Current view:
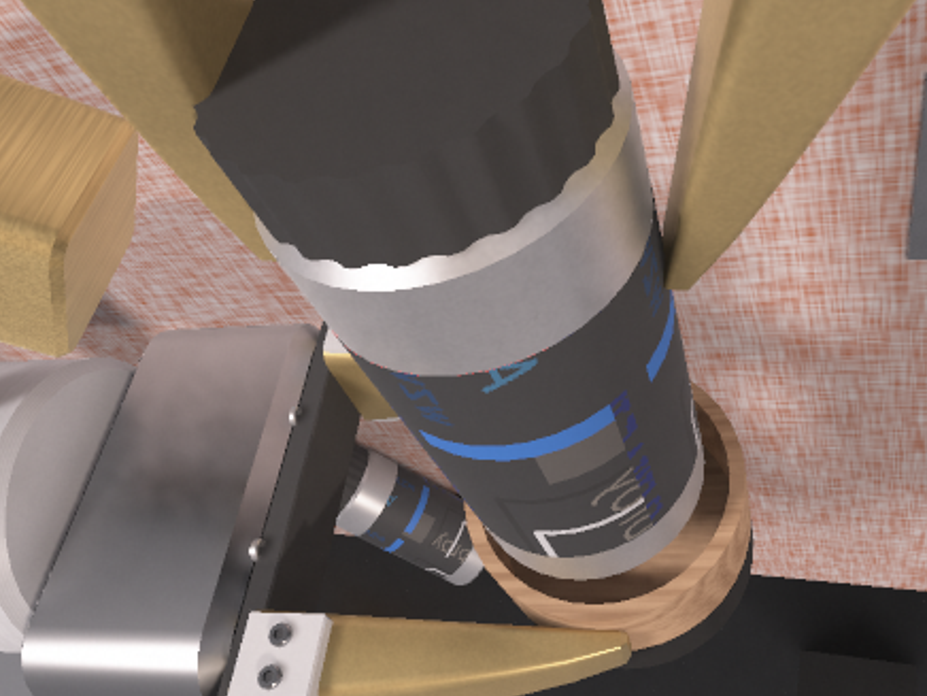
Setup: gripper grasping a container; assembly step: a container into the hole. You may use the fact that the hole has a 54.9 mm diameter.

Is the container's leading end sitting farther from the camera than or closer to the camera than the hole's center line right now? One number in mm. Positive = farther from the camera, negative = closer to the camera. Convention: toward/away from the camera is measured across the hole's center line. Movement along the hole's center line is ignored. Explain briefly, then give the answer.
Leading end at [589, 471], hole at [599, 478]
Gap along the axis ≈ 10.3 mm
Pushed straight in, it lands at [599, 493]
Its miss has a component of 13.6 px closer to the camera
Scale that way ≈ 4.18 px/mm
Offset = 13.6 / 4.18 = 3.3 mm
Final answer: -3.3
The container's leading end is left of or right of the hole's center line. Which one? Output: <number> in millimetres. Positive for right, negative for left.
-1.4
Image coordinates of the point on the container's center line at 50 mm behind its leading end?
[523, 326]
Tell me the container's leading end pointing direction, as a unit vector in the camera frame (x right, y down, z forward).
[0.25, 0.55, 0.80]
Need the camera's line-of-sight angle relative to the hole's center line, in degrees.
28 degrees
